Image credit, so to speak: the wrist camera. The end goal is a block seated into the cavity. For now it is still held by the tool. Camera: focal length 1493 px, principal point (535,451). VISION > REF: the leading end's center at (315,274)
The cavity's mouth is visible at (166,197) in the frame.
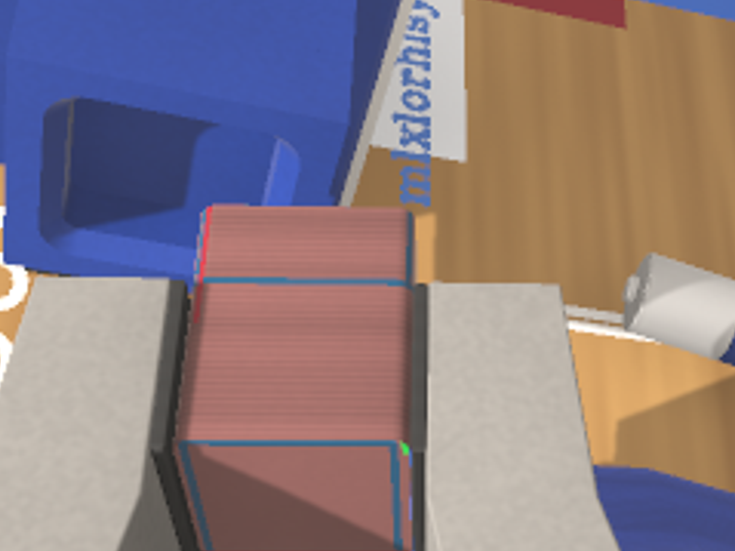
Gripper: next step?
Tilt the block's rear end 2° away from the viewer, pivoting on its leading end. Roll it 14° clockwise, as seen from its rear end. Move the block 13.1 mm to the left and 6.1 mm away from the viewer. Then slide it straight in.
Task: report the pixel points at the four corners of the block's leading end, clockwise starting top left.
(199,203), (415,207), (417,337), (225,335)
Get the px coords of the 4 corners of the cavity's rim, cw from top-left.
(66,109), (282,150), (252,274), (58,241)
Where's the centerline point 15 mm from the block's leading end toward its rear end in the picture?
(305,424)
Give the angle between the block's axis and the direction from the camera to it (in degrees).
50°
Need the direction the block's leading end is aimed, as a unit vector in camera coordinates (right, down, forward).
[-0.03, -0.84, 0.55]
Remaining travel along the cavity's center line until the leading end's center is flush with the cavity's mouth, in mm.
11.0 mm
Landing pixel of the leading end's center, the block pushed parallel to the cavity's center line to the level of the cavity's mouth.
(322,173)
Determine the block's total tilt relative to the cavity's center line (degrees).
2°
